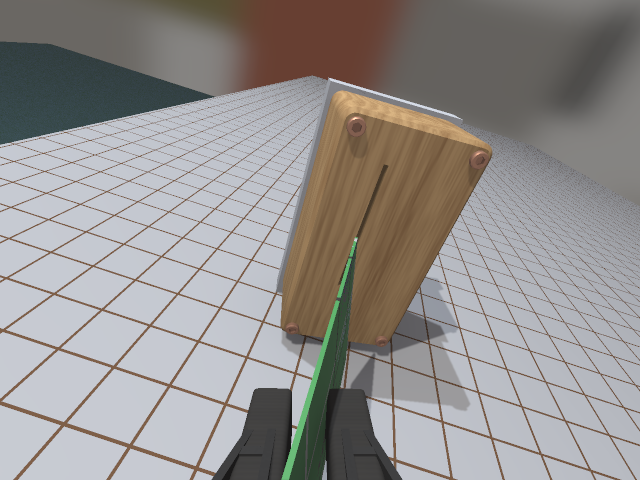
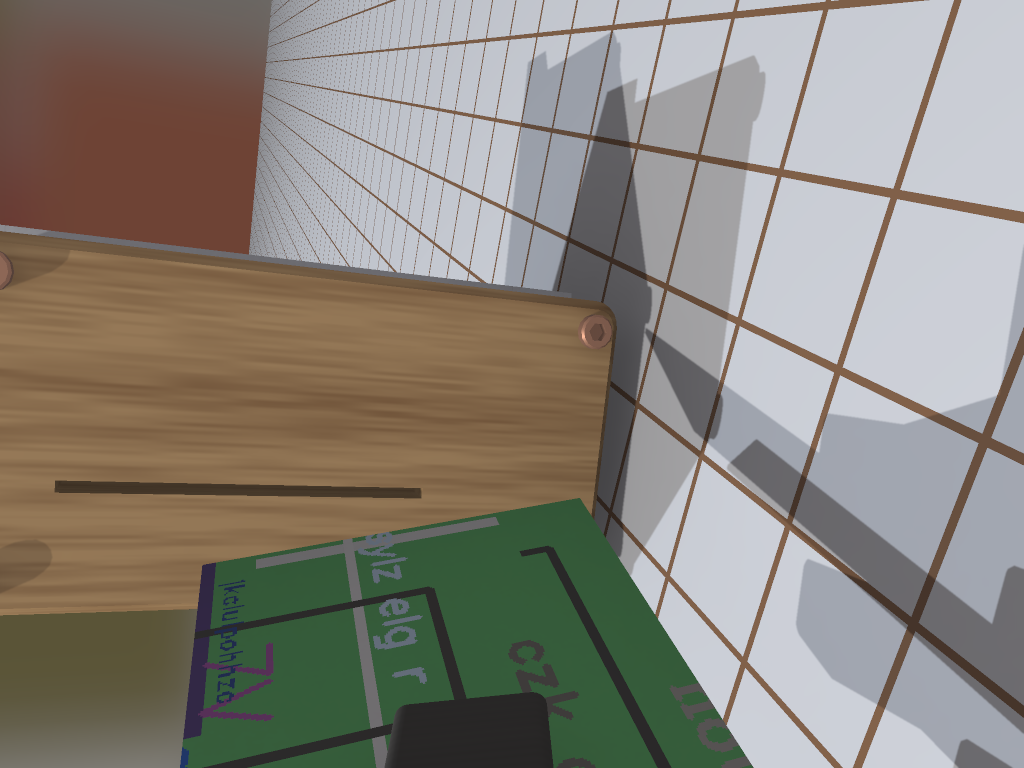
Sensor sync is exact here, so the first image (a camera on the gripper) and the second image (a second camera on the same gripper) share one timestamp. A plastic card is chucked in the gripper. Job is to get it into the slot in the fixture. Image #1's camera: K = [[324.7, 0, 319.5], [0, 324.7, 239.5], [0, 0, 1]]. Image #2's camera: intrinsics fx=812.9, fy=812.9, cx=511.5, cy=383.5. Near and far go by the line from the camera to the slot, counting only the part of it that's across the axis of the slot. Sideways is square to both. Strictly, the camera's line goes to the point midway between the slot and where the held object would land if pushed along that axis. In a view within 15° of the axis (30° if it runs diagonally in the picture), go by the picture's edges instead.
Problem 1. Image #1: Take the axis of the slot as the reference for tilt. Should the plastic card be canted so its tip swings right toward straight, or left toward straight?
Left
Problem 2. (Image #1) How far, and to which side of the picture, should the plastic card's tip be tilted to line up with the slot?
14° to the left
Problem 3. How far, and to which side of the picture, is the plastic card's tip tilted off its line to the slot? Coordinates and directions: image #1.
14° to the right
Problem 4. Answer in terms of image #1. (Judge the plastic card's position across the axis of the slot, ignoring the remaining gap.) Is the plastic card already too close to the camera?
No
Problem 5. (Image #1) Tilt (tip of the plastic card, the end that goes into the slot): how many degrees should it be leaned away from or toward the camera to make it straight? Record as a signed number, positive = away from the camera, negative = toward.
-11°
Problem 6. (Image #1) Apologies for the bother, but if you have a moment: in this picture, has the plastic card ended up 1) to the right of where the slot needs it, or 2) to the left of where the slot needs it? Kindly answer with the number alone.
2
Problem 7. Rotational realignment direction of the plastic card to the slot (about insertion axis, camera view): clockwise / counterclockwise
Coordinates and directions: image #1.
clockwise
